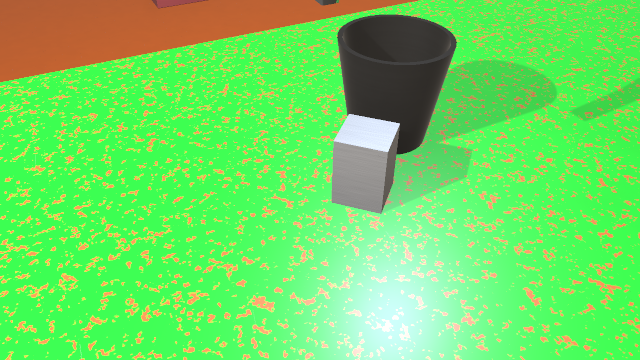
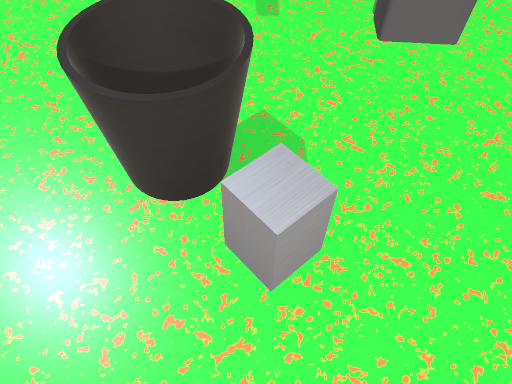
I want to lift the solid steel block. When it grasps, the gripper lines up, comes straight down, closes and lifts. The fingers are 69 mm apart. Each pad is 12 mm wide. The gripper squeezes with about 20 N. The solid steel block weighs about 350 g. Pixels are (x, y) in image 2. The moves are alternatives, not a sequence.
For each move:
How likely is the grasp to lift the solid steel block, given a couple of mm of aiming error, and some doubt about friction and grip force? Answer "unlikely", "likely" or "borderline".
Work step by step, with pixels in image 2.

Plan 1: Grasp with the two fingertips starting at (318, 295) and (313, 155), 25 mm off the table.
Way in: clear.
The fingers overlap it by 20 mm from their tips.
They meet a corner or a slope.
That's too steep for friction to hold.
Answer: unlikely

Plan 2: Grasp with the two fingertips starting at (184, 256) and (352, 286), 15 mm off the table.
Way in: clear.
The fingers overlap it by 31 mm from their tips.
They meet a corner or a slope.
That's too steep for friction to hold.
Answer: unlikely
